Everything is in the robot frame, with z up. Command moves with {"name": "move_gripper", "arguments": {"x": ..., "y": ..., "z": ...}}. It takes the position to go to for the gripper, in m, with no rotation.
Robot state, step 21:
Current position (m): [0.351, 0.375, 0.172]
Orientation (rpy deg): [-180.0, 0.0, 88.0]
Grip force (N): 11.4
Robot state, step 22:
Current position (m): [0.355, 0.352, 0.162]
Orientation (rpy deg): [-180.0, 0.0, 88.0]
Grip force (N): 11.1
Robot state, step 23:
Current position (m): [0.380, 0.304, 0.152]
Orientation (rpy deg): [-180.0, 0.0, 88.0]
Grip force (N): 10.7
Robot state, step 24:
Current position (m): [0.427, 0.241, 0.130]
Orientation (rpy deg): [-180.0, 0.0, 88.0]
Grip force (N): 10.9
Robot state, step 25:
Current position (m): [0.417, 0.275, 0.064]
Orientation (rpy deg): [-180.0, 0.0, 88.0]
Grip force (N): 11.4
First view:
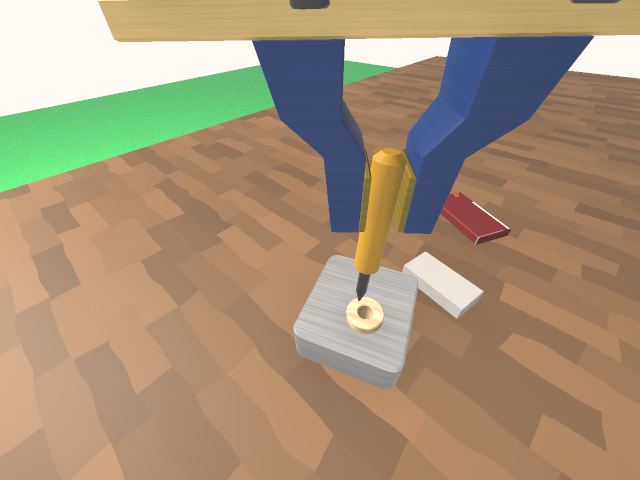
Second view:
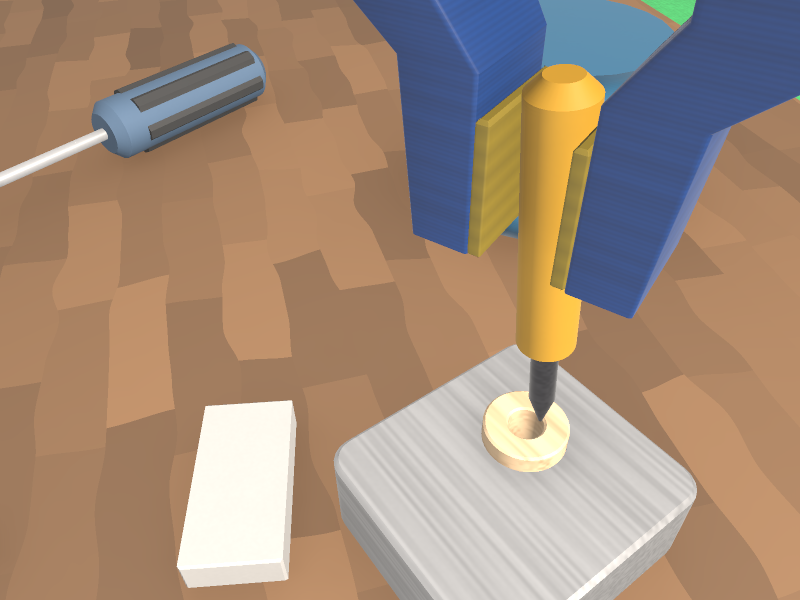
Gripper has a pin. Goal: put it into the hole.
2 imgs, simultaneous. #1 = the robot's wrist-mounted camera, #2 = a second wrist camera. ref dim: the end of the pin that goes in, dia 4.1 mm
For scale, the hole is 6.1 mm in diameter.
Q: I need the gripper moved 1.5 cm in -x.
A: {"name": "move_gripper", "arguments": {"x": 0.402, "y": 0.275, "z": 0.064}}
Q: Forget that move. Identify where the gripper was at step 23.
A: [0.380, 0.304, 0.152]
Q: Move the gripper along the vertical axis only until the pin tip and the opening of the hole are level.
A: {"name": "move_gripper", "arguments": {"x": 0.417, "y": 0.275, "z": 0.059}}
